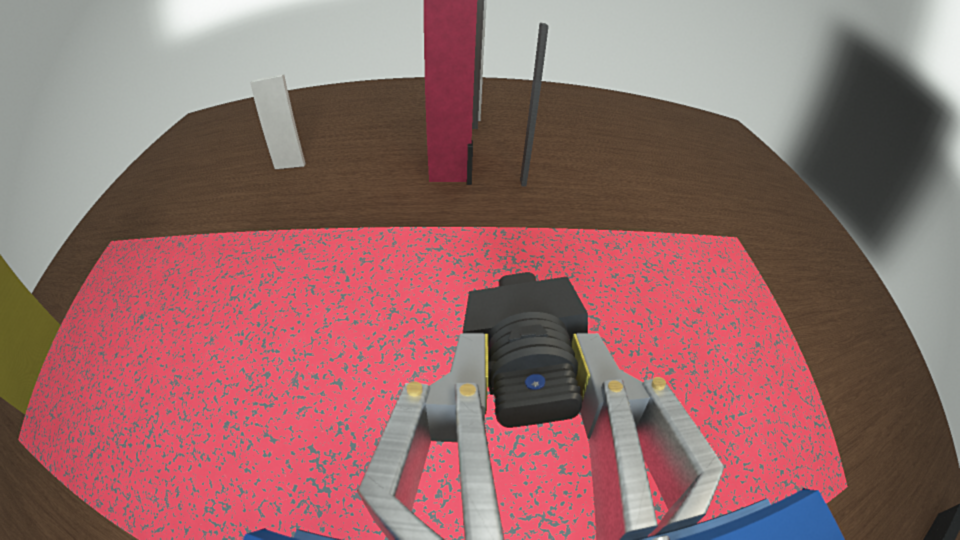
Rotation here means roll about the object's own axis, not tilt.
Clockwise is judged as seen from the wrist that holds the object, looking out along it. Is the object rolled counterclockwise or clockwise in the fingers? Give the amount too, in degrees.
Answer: counterclockwise, 10.7°
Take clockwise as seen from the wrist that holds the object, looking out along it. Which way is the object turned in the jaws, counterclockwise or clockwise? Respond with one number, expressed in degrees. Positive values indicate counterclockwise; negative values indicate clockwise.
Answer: 10.7
